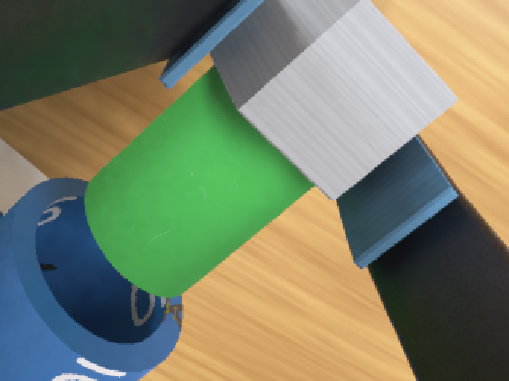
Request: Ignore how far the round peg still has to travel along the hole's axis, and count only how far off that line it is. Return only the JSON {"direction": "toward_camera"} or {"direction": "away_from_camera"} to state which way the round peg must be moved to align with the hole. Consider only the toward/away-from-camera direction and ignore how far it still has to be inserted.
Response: {"direction": "toward_camera"}

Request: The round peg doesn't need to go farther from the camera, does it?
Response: No, it doesn't.
